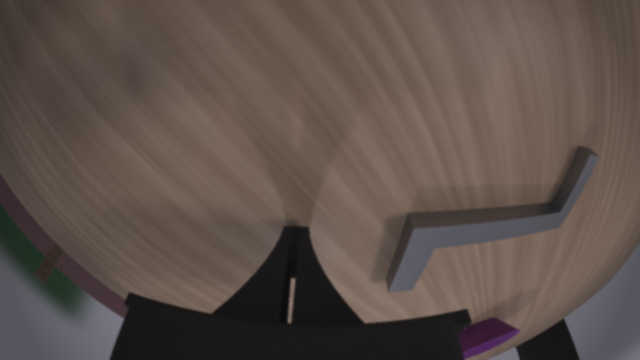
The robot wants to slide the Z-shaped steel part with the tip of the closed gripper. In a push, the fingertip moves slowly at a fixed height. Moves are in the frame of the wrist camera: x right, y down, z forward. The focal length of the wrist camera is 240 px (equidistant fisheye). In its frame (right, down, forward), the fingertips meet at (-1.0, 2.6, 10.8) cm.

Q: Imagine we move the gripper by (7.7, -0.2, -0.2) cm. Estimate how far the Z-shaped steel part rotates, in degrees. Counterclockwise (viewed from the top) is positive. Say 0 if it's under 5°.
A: 0

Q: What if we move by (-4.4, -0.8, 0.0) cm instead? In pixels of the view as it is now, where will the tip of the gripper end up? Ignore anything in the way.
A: (208, 215)

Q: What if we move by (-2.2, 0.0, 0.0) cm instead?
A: (252, 233)
